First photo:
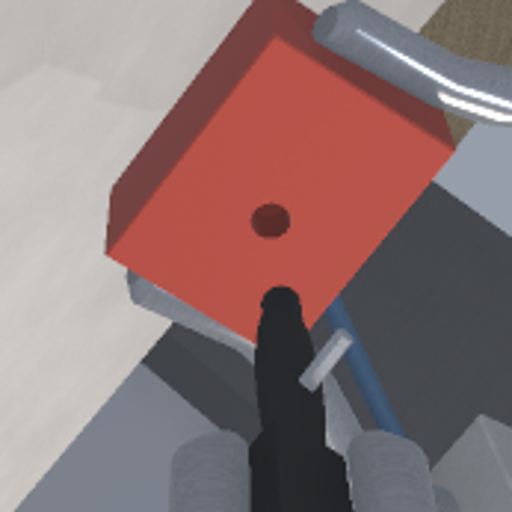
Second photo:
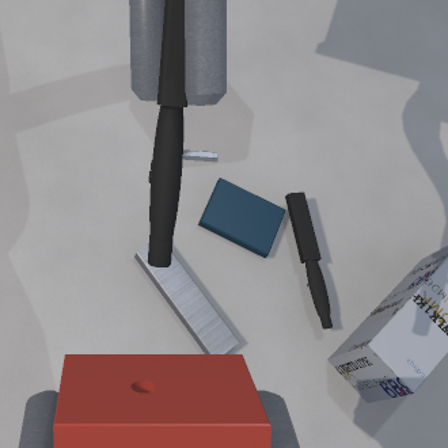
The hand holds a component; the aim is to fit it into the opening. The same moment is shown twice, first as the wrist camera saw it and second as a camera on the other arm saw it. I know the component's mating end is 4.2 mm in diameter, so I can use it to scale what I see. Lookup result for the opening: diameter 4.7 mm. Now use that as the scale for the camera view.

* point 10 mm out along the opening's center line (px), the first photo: (274, 267)
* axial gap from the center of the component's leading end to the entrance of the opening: 21.6 mm
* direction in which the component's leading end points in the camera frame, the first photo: [-0.01, -0.22, 0.98]
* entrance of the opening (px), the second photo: (144, 386)

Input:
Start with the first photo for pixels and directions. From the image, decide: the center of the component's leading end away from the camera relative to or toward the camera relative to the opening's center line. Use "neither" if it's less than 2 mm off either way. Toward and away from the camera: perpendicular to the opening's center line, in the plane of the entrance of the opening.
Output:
toward
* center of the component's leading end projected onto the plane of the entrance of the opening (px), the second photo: (158, 381)
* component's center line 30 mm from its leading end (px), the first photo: (297, 470)
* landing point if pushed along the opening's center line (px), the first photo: (270, 197)
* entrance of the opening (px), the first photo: (270, 221)
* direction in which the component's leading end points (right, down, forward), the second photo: [-0.07, 0.99, 0.07]

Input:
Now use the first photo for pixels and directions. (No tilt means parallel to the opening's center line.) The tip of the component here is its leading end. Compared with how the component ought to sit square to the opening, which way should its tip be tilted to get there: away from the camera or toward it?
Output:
Toward it
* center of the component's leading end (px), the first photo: (280, 302)
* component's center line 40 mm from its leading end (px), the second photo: (177, 35)
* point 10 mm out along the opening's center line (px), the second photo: (144, 332)
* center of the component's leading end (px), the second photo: (159, 264)

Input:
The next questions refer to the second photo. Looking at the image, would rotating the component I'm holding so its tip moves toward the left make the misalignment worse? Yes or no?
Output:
Yes

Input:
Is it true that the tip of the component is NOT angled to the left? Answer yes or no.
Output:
no

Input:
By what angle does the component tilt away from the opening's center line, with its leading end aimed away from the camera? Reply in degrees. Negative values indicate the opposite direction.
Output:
-4
